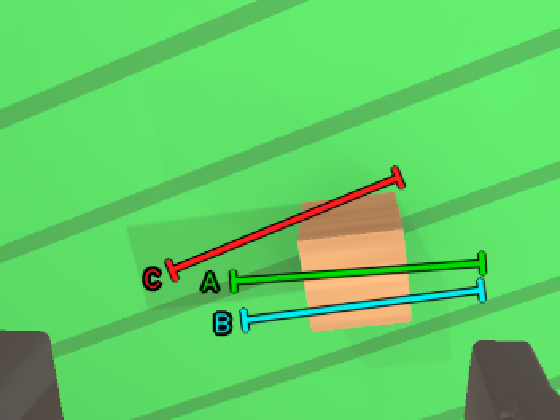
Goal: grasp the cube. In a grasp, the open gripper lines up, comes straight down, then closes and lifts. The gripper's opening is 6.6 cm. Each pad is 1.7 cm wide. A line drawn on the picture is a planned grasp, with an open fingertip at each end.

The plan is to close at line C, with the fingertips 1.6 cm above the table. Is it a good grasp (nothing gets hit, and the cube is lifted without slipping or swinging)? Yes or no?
No
